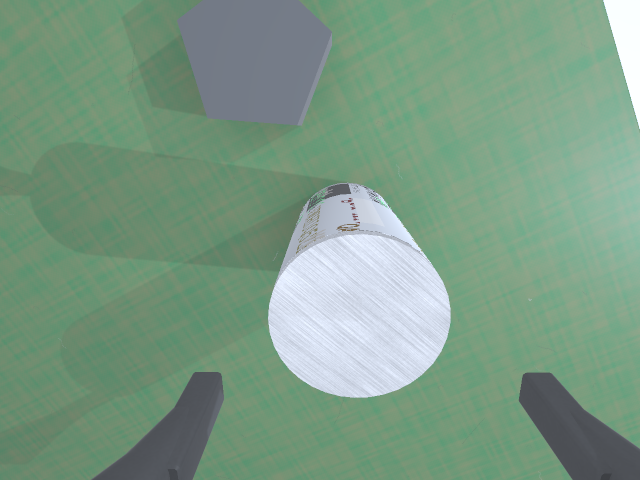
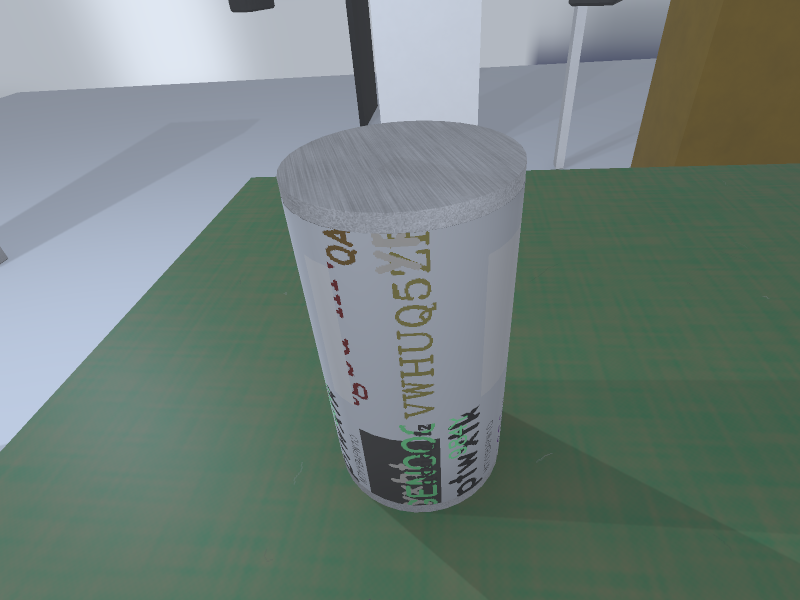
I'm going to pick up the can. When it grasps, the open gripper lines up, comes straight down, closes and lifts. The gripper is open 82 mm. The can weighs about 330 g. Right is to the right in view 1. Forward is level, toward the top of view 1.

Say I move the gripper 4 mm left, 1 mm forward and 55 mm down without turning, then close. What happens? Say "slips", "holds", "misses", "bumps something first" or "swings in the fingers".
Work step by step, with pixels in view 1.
Open fingertips: (249, 296) and (446, 295)
Their height above the table: 101 mm
Way in: clear.
The fingers overlap it by 21 mm from their tips.
Width at the pads: 66 mm
Once gripped, the pads press on it head-on.
Weight: about 330 g
Center of mass: (350, 263), 3 mm horizontally from the middle of where it's gripped
The pads can hold that.
Answer: holds

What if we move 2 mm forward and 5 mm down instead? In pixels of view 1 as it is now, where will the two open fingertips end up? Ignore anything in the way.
(227, 369) and (513, 369)
